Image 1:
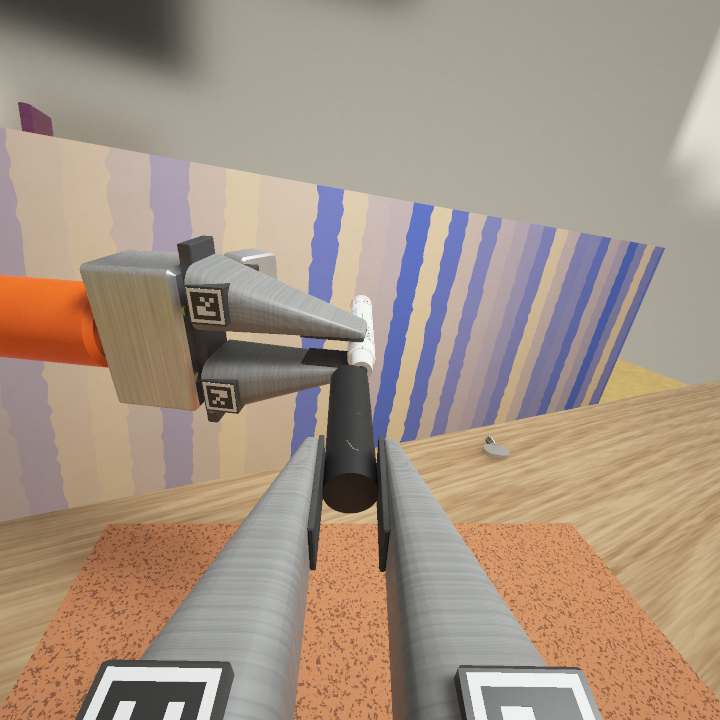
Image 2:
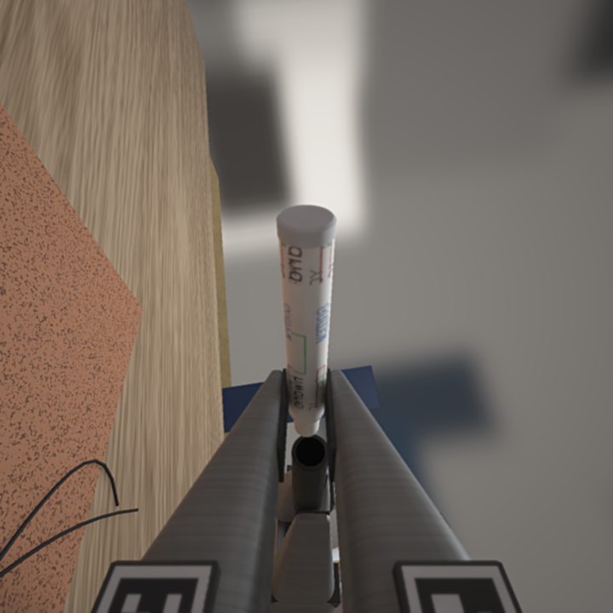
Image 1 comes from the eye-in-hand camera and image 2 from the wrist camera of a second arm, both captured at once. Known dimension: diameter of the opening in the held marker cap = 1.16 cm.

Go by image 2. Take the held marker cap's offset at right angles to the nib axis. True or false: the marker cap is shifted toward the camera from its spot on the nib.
True
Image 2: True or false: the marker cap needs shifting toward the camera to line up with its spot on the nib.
False
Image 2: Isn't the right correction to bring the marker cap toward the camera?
No
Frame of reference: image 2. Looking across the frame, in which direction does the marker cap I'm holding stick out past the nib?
To the right.
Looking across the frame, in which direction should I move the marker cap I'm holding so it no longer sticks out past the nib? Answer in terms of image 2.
To the left.
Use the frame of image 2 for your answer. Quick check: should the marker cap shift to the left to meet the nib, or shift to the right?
It should shift to the left.
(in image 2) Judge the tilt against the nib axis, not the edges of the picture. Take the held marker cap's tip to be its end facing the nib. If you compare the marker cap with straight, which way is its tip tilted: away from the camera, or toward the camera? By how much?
Toward the camera, 2 degrees
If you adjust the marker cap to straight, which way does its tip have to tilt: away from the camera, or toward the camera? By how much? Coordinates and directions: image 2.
Away from the camera, 2 degrees
